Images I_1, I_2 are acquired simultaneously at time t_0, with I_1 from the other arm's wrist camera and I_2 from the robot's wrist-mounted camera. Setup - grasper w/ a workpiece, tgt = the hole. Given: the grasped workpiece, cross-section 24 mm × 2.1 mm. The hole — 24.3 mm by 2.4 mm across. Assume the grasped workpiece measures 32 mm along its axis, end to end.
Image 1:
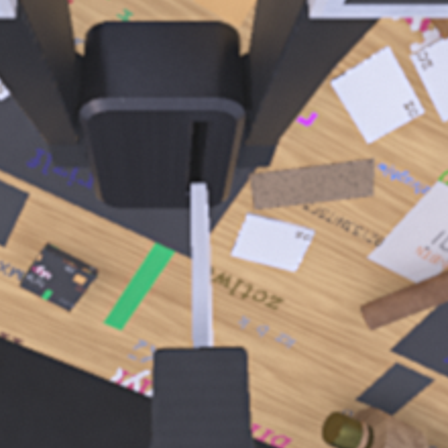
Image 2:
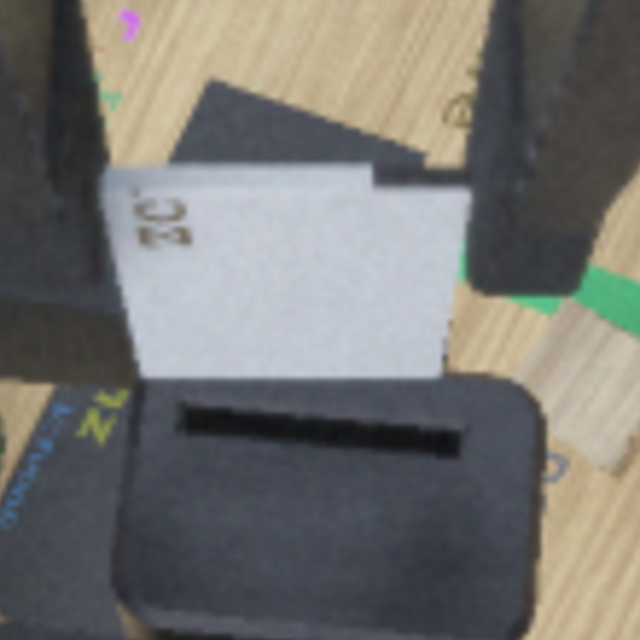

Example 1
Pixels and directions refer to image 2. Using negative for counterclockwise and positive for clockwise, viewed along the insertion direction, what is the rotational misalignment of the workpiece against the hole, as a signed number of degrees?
-6°
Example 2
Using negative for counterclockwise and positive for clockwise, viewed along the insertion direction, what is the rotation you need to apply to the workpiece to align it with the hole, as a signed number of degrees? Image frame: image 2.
+6°
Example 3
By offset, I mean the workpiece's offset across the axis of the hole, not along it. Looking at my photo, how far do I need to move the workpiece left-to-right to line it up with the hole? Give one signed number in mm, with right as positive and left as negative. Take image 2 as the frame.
+2.8 mm
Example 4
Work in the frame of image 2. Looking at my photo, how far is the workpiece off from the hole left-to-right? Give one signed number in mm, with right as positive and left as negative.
-2.8 mm
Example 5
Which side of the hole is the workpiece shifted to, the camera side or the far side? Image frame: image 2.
The far side, 0.6 mm.
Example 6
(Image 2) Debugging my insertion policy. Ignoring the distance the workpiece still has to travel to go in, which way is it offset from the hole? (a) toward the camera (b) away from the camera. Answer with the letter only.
b
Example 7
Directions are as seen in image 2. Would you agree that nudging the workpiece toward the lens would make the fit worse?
No
